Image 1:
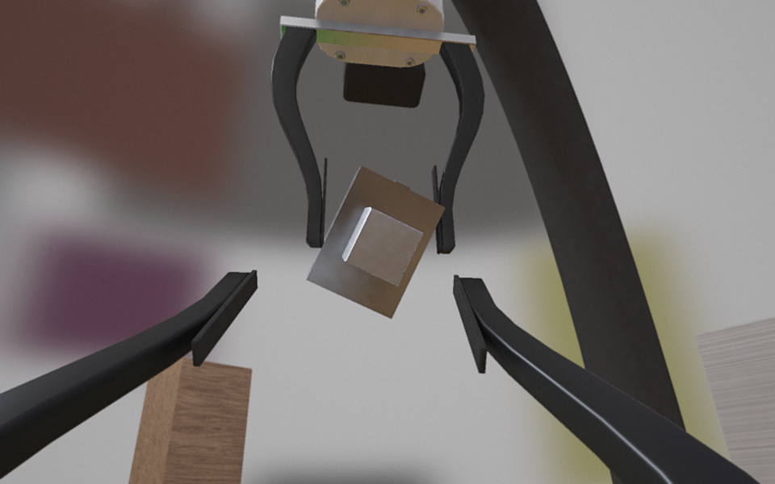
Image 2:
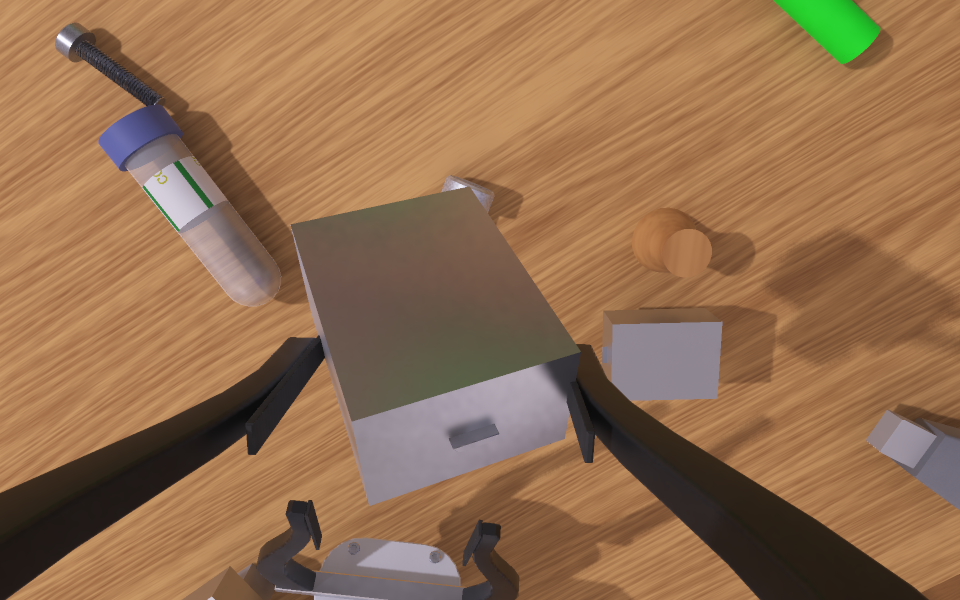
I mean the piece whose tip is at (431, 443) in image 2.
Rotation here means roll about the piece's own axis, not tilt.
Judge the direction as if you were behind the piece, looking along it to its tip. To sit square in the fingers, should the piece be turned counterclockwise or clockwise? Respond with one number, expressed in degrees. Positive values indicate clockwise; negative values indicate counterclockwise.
22.8
